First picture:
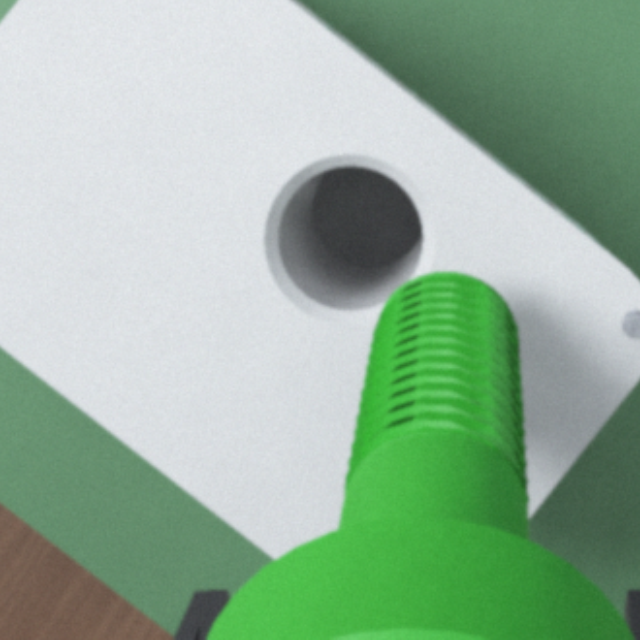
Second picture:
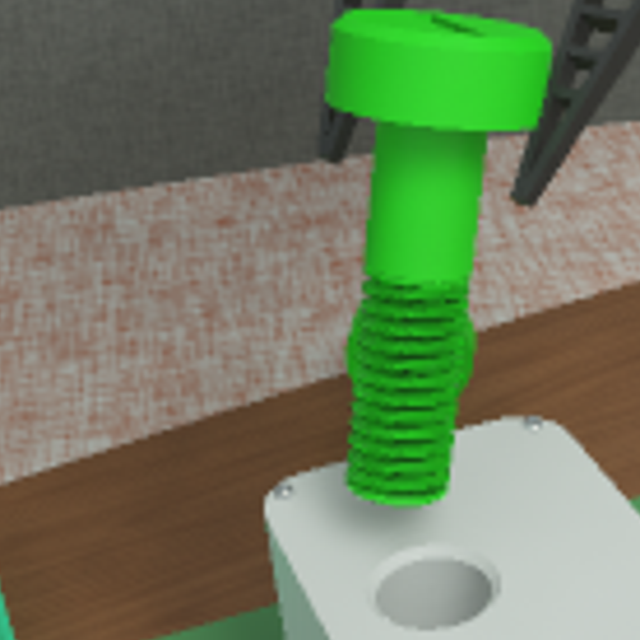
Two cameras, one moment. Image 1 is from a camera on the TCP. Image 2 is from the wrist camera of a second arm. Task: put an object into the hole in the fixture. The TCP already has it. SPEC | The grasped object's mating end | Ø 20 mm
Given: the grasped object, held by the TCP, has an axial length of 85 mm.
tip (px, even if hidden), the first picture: [446, 334]
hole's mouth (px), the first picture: [349, 239]
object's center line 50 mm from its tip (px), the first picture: [431, 563]
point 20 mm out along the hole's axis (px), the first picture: [338, 256]
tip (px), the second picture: [396, 487]
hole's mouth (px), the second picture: [433, 585]
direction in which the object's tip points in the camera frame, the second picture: [-0.13, 0.93, 0.34]
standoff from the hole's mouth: 9.9 mm
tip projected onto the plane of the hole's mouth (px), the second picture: [401, 530]
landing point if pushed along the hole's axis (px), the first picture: [446, 321]
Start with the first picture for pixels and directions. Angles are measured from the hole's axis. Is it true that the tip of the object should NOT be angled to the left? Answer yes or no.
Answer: no
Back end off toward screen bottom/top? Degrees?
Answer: Toward screen bottom, 16°
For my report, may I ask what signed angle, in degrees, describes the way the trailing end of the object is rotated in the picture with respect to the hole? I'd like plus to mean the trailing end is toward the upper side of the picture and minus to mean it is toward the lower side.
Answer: -16°
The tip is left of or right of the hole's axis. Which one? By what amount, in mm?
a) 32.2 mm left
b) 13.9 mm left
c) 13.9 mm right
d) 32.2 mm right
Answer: c
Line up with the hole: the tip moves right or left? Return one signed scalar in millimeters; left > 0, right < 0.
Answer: +13.9
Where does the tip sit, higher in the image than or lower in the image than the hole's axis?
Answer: lower
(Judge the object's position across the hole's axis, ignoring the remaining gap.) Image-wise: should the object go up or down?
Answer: Up
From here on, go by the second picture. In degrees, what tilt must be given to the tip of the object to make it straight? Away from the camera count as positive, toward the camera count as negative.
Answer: +12°
